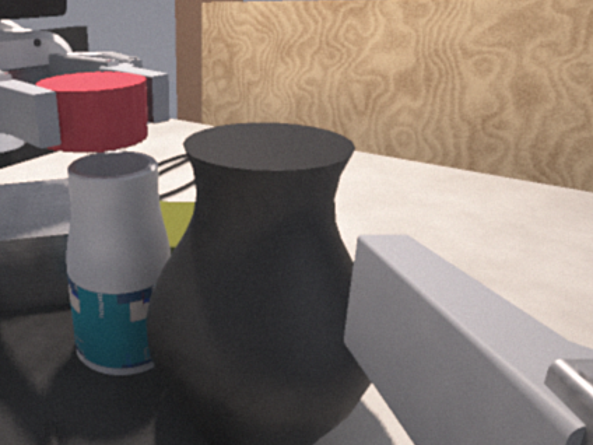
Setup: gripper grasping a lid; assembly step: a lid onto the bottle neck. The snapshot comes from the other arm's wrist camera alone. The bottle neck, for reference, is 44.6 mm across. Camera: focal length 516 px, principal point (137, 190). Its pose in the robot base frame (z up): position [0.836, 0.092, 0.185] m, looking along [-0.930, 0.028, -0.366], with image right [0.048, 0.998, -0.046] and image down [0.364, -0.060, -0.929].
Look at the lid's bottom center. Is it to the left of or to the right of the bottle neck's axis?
Left

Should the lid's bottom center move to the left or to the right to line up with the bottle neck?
Right

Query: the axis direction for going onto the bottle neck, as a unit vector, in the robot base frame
[0.00, 0.00, -1.00]

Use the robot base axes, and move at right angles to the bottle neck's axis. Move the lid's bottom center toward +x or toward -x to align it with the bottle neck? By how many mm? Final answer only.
-x, 1.7 mm
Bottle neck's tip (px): (112, 163)
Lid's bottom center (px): (95, 137)
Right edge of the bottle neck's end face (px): (155, 160)
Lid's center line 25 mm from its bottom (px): (91, 84)
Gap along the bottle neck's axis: 14.0 mm
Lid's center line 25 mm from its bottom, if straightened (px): (91, 84)
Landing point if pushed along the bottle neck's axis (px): (97, 165)
